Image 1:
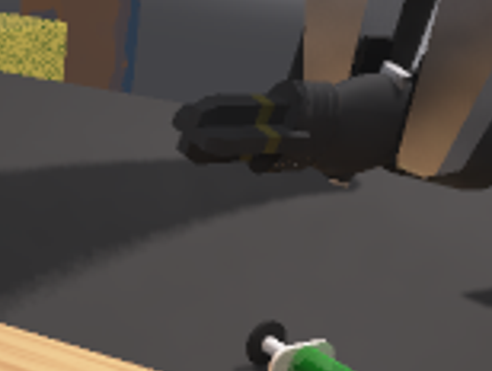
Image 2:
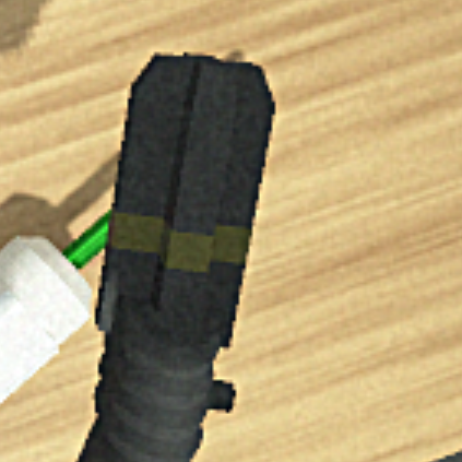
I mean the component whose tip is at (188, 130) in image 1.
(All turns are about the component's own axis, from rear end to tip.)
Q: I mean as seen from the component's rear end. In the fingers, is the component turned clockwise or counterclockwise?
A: counterclockwise
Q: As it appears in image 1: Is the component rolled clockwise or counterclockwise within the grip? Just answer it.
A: clockwise
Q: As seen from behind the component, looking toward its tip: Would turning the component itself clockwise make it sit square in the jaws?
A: yes
